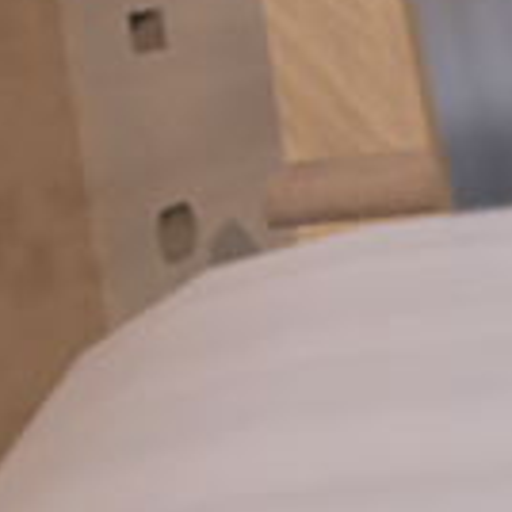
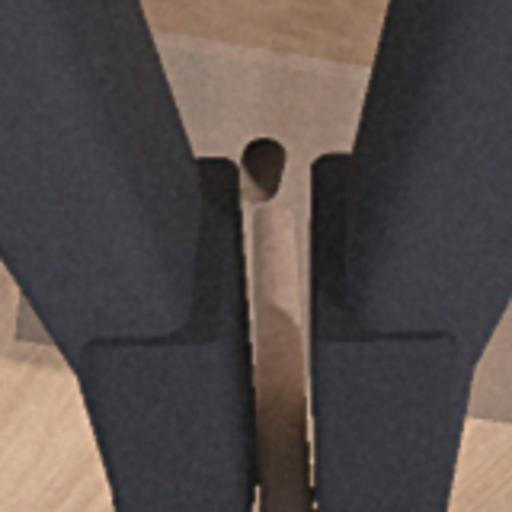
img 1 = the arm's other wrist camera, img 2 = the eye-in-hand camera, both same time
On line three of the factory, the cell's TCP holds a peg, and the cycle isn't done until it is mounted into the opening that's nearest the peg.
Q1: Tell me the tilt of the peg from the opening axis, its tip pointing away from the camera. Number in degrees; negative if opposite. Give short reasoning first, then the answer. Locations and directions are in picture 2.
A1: If it were straight, the peg would be seen about 35° from end-on
It's seen about 27° from end-on
Its back end leans 35 - 27 = 8° closer to the camera, so its tip points farther from the camera
Answer: +8

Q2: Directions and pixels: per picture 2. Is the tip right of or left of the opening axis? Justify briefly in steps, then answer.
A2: Tip at (273, 237), opening at (260, 171)
Gap along the axis ≈ 7.9 mm
Pushed straight in, it lands at (274, 190)
Its miss has a component of 14.6 px right
Scale that way ≈ 10.29 px/mm
Offset = 14.6 / 10.29 = 1.4 mm
Answer: right

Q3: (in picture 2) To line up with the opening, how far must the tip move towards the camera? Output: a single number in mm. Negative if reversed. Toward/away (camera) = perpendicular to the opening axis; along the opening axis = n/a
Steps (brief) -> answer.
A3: Picture 2: tip at (273, 237), opening at (260, 171)
Picture 1: tip at (281, 195), opening at (177, 233)
Let g be the gap along the axis, d the offset away from picture 2's camera, and s the offset to the right in picture 2
s ≈ 1.4 mm
In picture 2 it looks 6.1 mm out along the axis: 0.53 g + 0.85 d - 0.01 s = 6.1
In picture 1 it looks 8.0 mm out along the axis: 0.92 g + 0.37 d - 0.12 s = 8.0
Solving: g = 8.0 mm, d = 2.2 mm
Answer: +2.2

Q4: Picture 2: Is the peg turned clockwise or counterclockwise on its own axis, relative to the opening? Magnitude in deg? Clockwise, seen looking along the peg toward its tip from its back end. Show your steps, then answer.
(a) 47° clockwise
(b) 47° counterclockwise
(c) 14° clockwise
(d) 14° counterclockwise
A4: Across its tip, its midline runs from (252, 238) to (294, 235)
Matched to the opening, that would run from (253, 233) to (293, 240)
So it's rolled about 14° counterclockwise
Answer: d
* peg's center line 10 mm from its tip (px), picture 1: (398, 183)
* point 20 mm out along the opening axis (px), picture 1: (427, 204)
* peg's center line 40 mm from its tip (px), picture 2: (285, 492)
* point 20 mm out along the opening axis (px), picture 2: (256, 295)
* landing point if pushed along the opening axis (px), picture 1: (183, 206)
